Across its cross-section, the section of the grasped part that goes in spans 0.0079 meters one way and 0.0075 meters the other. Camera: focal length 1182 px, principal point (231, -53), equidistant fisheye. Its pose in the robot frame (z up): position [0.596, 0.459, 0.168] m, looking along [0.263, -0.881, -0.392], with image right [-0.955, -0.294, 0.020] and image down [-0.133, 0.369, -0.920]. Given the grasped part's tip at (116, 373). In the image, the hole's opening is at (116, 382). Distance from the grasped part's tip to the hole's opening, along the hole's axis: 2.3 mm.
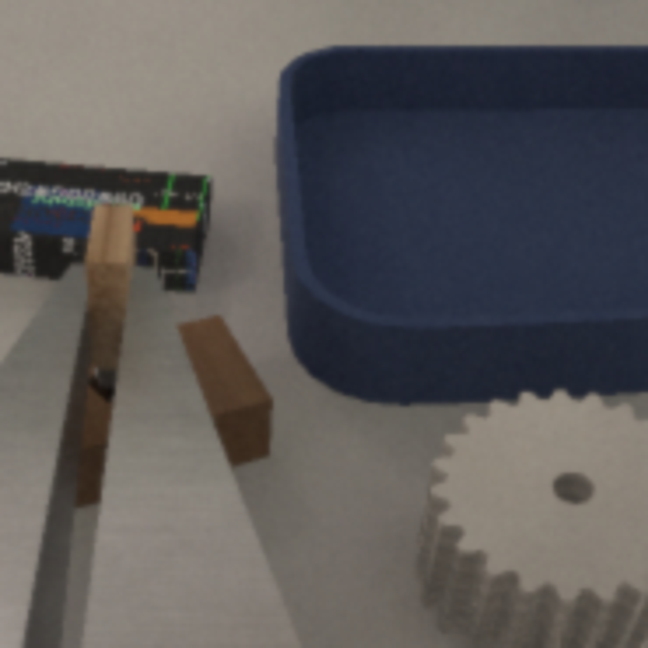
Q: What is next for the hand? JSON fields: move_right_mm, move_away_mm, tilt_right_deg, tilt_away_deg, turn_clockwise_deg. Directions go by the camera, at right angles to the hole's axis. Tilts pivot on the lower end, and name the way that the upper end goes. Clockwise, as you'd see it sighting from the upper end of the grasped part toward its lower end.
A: {"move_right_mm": -0.1, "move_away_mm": 0.3, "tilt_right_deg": 0, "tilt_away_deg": 0, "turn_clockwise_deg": -22}

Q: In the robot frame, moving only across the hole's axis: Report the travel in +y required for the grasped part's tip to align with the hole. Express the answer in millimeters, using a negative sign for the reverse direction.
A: -0.2

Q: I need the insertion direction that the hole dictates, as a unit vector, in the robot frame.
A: [0.00, 0.00, -1.00]

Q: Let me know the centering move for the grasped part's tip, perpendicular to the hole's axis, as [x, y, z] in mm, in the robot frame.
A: [0.2, -0.2, 0.0]
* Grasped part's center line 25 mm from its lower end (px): (110, 248)
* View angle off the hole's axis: 46 deg
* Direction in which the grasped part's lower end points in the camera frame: [-0.02, 0.92, 0.39]
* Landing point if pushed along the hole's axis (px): (117, 383)
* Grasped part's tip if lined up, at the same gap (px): (116, 371)
